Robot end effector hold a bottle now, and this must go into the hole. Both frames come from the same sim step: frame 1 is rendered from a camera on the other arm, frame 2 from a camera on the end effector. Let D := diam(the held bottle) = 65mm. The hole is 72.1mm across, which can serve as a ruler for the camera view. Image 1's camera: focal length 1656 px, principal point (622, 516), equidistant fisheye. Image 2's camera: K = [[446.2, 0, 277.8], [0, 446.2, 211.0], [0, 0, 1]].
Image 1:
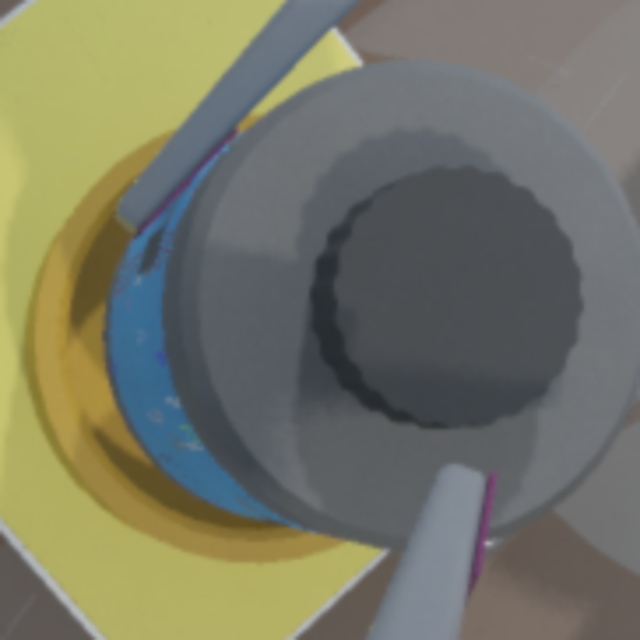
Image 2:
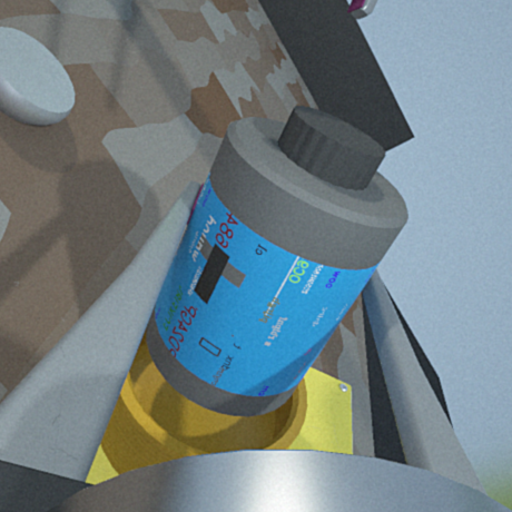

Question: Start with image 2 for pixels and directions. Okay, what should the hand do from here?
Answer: It's lined up and straight, so push it straight in.
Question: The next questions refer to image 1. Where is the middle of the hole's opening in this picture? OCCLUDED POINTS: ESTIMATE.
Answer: (260, 336)
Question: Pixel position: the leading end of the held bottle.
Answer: (280, 337)
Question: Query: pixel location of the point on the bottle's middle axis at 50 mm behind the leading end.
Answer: (353, 320)
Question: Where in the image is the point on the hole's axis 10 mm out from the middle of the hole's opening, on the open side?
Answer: (271, 334)
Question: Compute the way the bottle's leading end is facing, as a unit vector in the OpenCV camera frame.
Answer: [-0.42, -0.05, 0.91]
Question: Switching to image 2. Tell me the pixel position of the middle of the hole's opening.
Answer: (217, 366)
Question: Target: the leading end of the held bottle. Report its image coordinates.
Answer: (224, 347)
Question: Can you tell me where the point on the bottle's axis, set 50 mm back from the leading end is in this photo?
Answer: (275, 252)
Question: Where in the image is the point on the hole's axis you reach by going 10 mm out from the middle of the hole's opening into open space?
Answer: (226, 350)
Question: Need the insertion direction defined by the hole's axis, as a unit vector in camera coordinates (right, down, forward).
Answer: [-0.42, 0.81, 0.42]
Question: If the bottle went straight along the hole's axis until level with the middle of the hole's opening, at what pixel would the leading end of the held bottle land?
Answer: (214, 366)
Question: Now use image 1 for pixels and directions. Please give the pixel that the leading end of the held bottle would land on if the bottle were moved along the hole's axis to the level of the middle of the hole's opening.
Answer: (266, 340)
